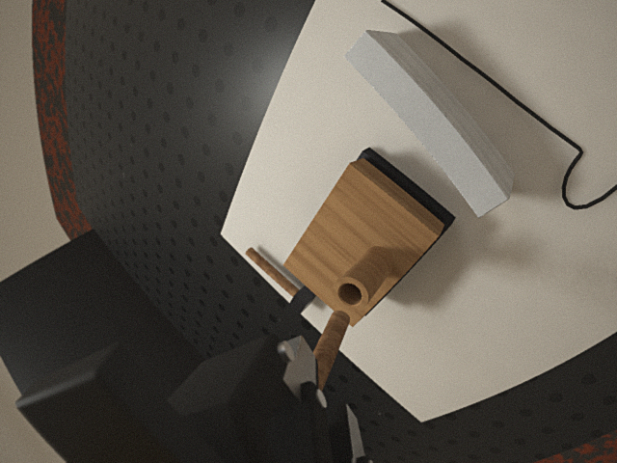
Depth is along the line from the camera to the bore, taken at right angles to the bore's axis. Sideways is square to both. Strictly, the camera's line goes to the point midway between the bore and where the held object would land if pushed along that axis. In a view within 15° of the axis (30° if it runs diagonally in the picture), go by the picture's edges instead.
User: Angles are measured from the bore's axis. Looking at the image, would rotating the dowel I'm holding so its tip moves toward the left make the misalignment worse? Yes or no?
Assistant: Yes
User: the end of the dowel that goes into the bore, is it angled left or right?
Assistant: left
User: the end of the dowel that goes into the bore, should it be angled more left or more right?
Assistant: right
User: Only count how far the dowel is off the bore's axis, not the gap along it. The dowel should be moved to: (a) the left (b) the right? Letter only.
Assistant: a
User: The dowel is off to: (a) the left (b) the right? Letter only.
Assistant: b
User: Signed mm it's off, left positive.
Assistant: -3.2 mm
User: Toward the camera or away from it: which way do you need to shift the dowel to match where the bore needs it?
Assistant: Toward
